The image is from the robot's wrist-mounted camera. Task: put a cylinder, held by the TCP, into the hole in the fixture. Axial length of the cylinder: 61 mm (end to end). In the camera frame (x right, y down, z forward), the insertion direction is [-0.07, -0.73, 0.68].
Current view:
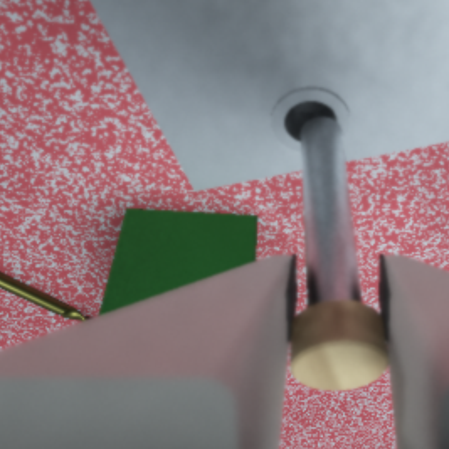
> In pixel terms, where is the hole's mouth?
(310, 122)
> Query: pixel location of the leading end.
(321, 133)
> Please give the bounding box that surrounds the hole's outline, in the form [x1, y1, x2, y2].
[284, 100, 337, 143]
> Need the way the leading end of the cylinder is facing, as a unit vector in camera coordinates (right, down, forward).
[-0.07, -0.73, 0.68]
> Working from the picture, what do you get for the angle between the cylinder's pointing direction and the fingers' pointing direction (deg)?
26 deg
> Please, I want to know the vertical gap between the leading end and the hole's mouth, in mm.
1.4 mm
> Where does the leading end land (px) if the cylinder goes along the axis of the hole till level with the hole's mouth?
(321, 130)
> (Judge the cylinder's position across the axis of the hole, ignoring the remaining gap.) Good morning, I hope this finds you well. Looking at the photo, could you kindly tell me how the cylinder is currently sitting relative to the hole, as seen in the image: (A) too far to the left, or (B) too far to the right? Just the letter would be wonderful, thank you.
B
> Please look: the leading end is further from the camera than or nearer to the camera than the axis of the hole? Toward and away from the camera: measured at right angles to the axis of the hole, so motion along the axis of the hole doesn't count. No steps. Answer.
Further
